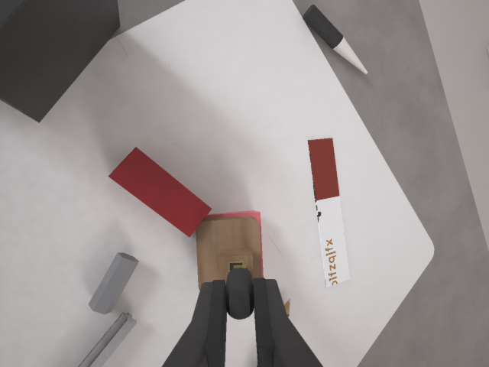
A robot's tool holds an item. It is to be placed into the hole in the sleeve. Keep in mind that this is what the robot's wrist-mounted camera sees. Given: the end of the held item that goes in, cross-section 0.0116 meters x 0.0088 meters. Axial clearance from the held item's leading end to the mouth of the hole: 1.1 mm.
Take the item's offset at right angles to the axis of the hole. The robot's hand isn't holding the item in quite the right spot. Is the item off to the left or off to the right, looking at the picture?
It's off to the right.

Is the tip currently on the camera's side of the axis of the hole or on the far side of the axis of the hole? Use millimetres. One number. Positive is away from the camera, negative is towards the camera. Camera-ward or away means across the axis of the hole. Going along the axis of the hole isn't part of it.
0.4

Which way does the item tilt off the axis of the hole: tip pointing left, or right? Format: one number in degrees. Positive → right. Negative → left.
0

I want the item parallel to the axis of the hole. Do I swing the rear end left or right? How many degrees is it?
0 degrees
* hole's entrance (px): (236, 273)
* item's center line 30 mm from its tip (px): (239, 299)
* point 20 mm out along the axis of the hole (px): (235, 288)
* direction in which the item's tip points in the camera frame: [-0.01, 0.00, 1.00]
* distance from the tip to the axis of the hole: 2.2 mm
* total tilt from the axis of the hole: 0 degrees
